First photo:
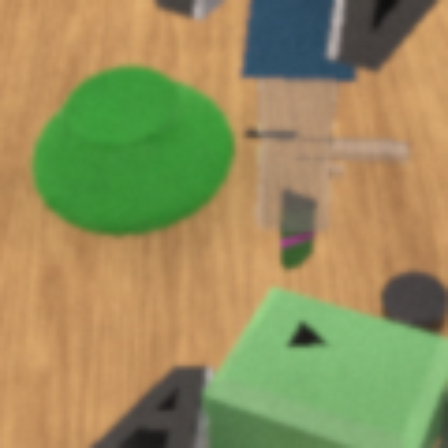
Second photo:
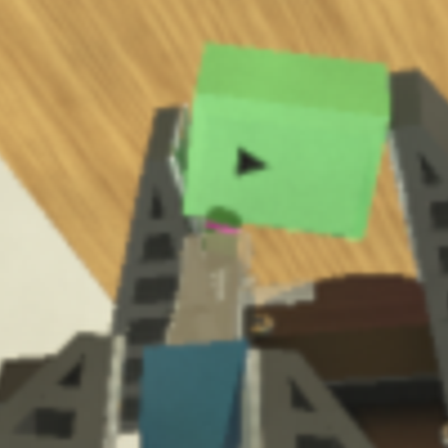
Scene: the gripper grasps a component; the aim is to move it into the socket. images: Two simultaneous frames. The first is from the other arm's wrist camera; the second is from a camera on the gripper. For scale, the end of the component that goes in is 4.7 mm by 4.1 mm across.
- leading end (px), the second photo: [223, 211]
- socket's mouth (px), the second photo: [248, 163]
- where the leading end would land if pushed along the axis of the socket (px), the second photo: [230, 161]
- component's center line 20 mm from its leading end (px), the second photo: [208, 313]
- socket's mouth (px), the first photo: [305, 337]
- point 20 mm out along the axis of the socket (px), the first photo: [313, 214]
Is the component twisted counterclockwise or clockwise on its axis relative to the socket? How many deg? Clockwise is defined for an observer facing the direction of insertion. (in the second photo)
Unclear from this view: probably between 14.0 deg counterclockwise and 47.0 deg counterclockwise. I'd look again from closer, or from another side.
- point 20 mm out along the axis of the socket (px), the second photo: [236, 255]
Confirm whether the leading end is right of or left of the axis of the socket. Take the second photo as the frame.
left
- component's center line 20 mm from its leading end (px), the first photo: [296, 129]
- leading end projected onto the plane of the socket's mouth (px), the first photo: [287, 332]
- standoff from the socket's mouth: 11 mm
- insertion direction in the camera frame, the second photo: [0.21, -0.55, 0.81]
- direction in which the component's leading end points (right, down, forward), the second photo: [0.22, -0.55, 0.81]
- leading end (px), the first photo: [290, 265]
